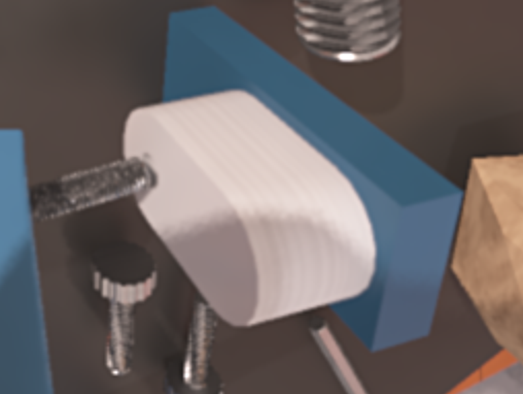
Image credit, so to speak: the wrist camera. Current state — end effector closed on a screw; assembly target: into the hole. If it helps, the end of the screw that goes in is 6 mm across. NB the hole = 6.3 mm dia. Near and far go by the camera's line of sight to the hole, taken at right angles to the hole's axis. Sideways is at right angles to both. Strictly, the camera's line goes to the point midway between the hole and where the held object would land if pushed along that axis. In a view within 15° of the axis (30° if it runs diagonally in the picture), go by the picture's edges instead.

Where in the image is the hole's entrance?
(149, 171)
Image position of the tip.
(141, 172)
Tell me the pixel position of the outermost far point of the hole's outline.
(142, 172)
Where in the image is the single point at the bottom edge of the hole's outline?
(154, 189)
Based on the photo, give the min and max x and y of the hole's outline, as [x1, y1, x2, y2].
[141, 153, 158, 189]
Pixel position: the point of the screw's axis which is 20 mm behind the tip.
(39, 201)
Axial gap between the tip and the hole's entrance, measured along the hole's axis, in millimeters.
1.6 mm
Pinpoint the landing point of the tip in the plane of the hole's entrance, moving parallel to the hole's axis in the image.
(149, 171)
